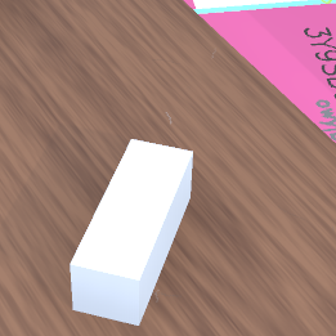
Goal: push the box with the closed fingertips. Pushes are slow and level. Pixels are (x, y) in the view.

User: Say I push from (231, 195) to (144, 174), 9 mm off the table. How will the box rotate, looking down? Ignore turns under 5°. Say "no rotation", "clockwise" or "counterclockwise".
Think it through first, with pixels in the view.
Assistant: In the view, it goes mostly left.
The center of mass is at (135, 228). Projected to the push's height, it's at (135, 233).
The push's line passes above the center of mass.
Pushing left, above the center of mass, turns it counterclockwise.
Answer: counterclockwise
